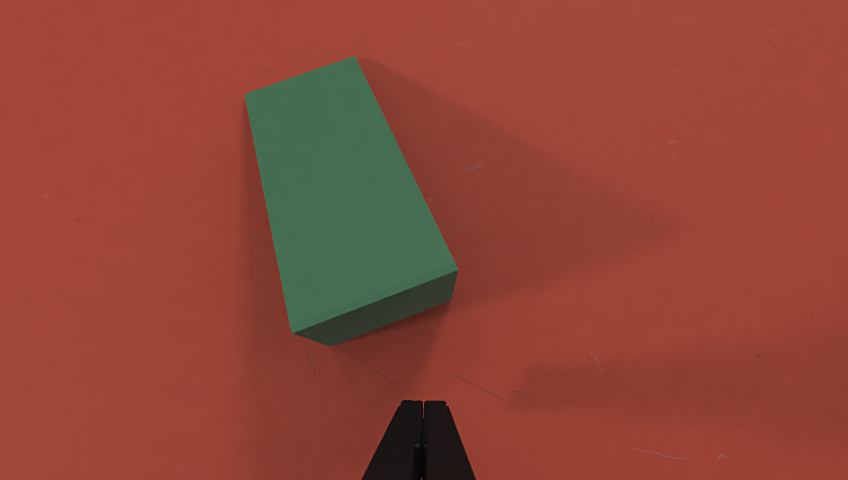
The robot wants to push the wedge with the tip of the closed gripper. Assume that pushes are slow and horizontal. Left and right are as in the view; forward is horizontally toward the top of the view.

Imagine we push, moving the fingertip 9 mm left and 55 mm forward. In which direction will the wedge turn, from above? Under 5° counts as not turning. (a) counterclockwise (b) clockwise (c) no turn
a

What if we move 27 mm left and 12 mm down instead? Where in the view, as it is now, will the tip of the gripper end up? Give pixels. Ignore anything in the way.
[331, 419]

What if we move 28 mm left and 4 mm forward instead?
[322, 407]

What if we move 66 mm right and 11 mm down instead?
[650, 420]
